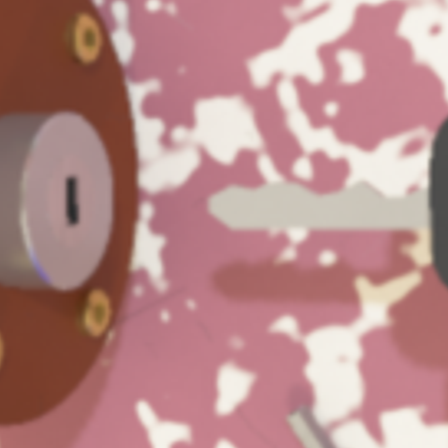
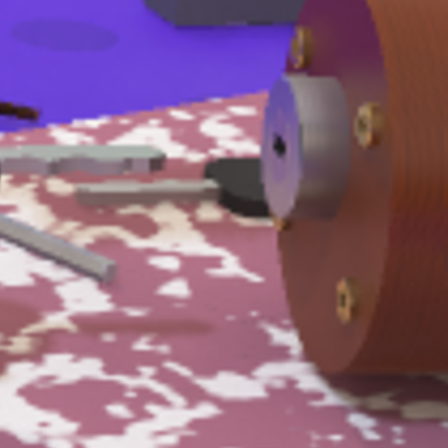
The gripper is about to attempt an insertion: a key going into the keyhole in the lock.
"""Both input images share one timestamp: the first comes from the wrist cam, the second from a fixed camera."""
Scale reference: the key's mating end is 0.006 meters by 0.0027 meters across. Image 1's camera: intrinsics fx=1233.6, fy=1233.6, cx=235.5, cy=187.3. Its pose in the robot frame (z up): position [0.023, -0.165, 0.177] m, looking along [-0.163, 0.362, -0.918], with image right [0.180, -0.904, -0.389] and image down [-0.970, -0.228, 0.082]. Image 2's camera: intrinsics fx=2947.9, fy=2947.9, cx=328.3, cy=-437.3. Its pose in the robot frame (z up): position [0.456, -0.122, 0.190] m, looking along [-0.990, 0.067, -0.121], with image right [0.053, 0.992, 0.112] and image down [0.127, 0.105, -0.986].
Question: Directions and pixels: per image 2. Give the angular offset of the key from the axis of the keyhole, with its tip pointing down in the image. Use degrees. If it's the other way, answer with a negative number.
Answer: -1.9
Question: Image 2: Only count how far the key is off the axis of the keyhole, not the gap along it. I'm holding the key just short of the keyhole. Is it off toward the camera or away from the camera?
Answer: It's off away from the camera.
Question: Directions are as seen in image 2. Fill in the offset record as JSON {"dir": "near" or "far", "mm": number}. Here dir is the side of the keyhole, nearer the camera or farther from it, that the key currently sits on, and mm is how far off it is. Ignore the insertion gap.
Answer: {"dir": "far", "mm": 1.4}
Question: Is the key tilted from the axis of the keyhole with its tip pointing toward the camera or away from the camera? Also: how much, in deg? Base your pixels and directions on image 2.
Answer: away, 0.1 degrees
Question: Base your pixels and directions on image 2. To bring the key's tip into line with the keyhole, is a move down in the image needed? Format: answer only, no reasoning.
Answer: no
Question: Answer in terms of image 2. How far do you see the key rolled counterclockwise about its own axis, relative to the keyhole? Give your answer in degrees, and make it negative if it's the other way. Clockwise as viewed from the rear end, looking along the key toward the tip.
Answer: -5.4
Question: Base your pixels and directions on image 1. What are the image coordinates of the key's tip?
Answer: (213, 204)
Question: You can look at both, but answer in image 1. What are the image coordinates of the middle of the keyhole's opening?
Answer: (71, 200)
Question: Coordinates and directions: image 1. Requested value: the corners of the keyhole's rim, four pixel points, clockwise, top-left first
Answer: (64, 177), (76, 175), (78, 224), (66, 226)
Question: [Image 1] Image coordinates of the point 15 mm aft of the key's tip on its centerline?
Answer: (327, 204)
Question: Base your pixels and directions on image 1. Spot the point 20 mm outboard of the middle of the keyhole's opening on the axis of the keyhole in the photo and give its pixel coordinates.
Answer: (211, 202)
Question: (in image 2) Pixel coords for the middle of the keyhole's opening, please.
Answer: (279, 146)
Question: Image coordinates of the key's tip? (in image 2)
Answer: (163, 159)
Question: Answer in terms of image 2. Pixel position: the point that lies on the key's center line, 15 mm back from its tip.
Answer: (72, 161)
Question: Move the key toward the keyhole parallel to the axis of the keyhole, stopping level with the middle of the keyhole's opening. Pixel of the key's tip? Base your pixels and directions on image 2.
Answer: (277, 161)
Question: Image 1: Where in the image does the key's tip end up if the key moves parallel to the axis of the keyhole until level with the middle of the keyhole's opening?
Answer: (82, 203)
